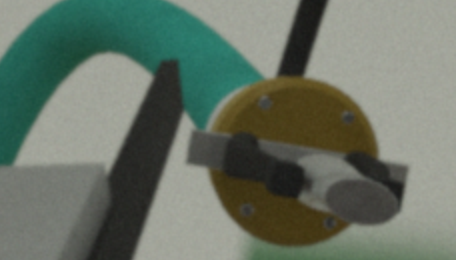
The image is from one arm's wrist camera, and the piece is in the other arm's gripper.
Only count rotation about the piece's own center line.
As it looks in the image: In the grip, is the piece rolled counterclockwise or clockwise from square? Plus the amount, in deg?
5° clockwise

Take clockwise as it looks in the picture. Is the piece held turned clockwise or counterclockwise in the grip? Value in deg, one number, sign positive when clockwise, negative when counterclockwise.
5

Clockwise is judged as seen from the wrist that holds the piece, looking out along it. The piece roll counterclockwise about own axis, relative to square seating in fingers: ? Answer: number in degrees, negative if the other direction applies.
5

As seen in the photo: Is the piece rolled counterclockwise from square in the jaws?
no
